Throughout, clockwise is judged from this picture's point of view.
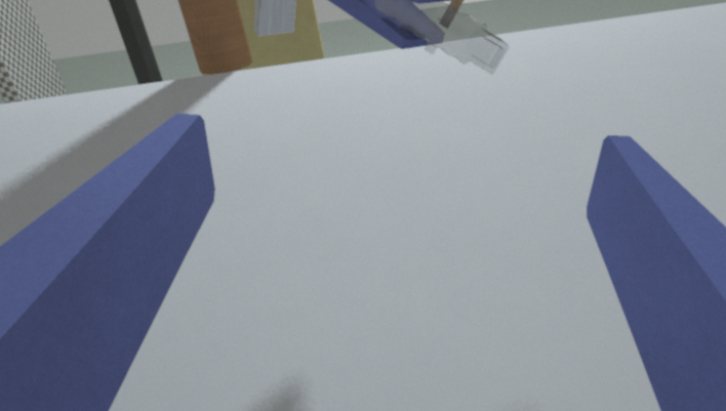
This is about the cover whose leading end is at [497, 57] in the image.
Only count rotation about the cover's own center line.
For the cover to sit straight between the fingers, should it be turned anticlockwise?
Yes
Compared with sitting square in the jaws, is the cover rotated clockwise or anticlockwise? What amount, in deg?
31 degrees clockwise
